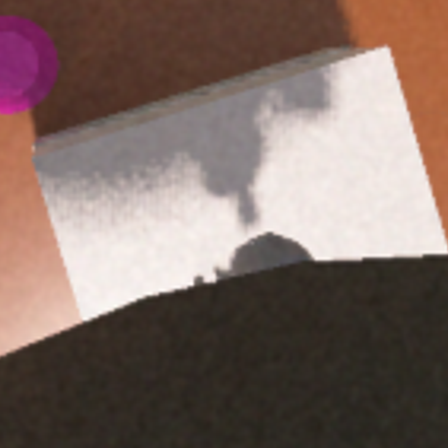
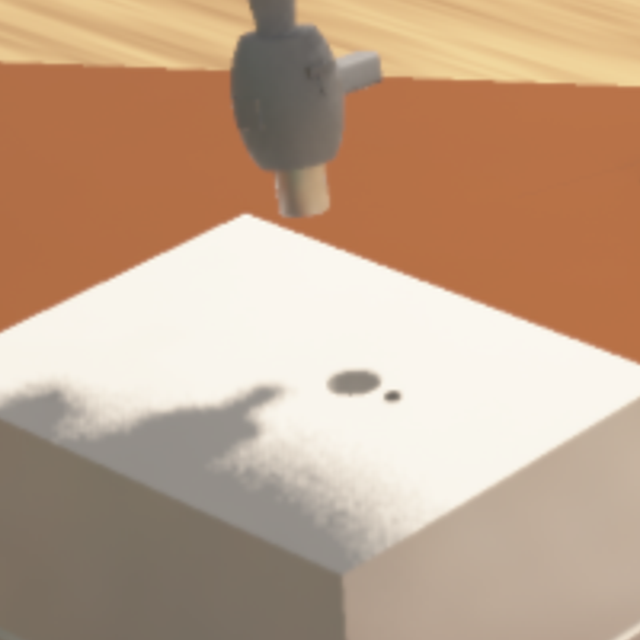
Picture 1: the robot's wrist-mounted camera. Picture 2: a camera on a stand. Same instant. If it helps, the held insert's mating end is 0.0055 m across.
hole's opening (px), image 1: (231, 269)
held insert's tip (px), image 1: (243, 261)
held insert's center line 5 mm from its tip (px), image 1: (255, 266)
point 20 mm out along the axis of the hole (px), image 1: (249, 289)
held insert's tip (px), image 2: (305, 210)
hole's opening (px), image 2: (353, 381)
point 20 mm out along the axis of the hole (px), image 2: (343, 222)
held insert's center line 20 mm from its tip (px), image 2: (277, 31)
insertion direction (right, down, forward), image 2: [0.02, 0.90, 0.44]
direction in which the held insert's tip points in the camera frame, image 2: [0.13, 0.96, 0.25]
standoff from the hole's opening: 23.6 mm
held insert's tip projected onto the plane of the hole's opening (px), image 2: (317, 400)
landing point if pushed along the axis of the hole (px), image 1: (223, 240)

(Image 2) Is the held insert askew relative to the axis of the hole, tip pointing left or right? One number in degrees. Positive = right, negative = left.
5

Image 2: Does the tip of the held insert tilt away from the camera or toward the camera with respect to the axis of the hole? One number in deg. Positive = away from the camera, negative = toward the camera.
-12

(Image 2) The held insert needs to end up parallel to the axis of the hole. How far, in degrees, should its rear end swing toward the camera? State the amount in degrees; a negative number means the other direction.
12

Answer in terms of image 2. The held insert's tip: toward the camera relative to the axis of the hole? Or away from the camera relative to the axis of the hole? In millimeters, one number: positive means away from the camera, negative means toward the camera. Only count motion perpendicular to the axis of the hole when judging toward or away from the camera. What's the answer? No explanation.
-3.8

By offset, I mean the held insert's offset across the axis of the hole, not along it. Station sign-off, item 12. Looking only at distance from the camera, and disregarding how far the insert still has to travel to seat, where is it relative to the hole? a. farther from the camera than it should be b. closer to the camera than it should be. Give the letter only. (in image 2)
b

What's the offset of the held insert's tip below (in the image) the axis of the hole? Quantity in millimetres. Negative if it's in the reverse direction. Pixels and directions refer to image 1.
-5.4

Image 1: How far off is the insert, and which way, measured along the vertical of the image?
5.4 mm toward the top
